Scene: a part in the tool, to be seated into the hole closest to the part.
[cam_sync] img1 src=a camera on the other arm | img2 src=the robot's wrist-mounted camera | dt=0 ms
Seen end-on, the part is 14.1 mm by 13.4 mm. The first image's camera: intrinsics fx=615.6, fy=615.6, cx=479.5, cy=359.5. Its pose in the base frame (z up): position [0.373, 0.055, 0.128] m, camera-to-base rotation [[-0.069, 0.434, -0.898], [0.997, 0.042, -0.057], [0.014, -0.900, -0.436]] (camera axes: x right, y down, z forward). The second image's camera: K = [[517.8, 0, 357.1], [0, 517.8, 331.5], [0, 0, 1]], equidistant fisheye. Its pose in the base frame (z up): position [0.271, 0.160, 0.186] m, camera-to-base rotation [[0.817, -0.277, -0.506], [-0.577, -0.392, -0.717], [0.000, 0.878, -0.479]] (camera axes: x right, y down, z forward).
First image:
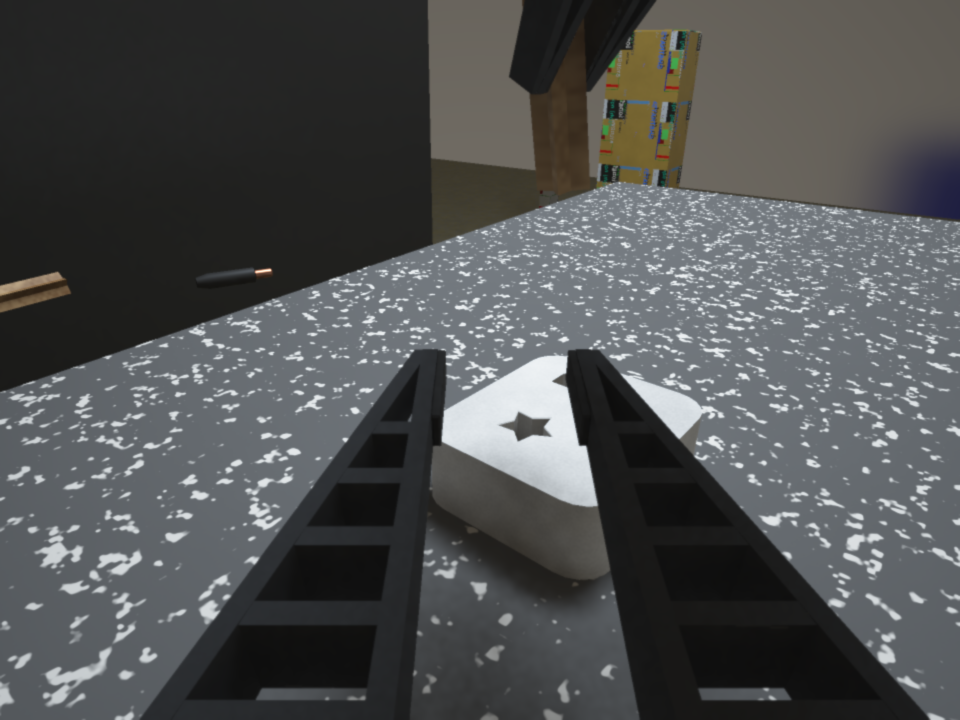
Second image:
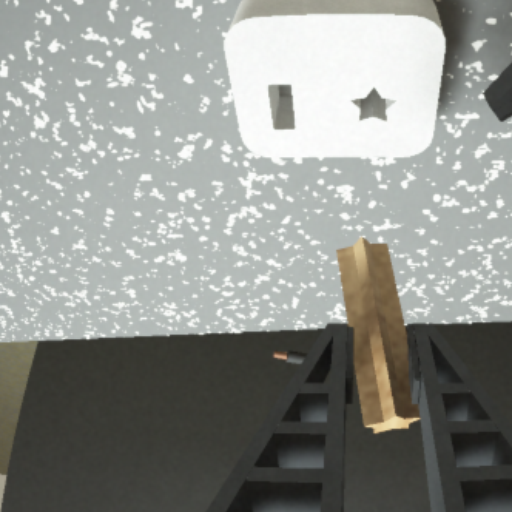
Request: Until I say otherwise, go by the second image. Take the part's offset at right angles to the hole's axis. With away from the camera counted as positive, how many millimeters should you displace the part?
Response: 5 mm
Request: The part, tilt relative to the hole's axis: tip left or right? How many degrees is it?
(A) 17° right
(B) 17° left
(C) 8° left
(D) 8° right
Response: C
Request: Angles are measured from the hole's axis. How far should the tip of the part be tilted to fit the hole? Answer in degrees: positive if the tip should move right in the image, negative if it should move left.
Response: +8°
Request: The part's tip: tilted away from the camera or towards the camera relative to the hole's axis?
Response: Towards
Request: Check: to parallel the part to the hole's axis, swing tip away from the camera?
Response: Yes
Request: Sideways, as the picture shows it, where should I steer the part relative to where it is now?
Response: Further right
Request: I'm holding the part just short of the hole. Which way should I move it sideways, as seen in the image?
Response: Right.
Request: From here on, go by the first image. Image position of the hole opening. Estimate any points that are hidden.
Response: (527, 425)
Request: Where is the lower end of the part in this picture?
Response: (565, 187)
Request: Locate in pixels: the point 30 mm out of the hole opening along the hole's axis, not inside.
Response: (532, 338)
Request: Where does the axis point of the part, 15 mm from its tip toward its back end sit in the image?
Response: (561, 127)
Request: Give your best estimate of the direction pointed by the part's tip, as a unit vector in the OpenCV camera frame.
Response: [0.13, 0.86, 0.50]
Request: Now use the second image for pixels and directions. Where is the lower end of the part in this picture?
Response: (361, 251)
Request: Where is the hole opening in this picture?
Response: (373, 106)
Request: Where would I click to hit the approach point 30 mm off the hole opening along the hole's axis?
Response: (375, 159)
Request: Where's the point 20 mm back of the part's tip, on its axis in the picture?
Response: (373, 315)
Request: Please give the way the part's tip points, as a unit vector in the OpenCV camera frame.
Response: [-0.15, -0.90, 0.42]
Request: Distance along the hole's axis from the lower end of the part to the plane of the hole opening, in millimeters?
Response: 73 mm
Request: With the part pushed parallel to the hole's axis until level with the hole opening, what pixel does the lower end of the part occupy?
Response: (360, 96)
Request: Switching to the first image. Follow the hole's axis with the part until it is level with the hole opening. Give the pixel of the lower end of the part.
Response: (548, 424)
